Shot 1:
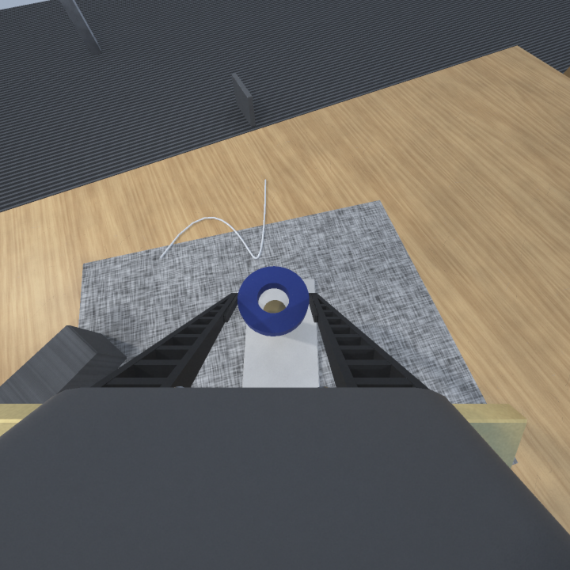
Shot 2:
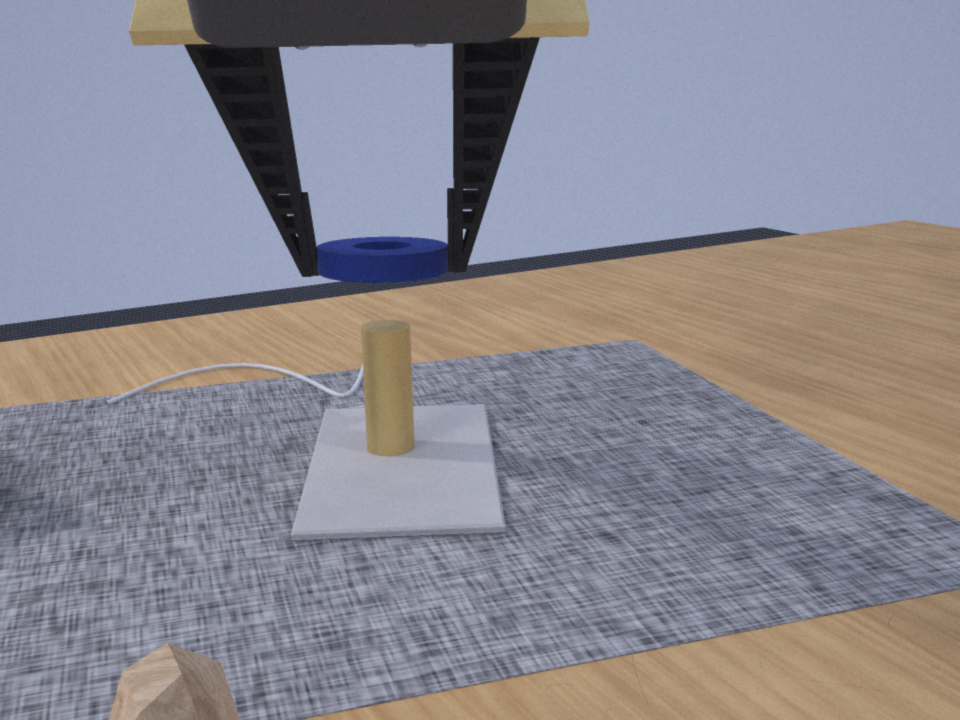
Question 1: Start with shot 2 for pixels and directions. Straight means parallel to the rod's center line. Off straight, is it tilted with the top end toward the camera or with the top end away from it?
Top away
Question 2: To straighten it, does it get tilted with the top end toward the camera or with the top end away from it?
Top toward
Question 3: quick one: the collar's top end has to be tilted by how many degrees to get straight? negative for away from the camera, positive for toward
+2°
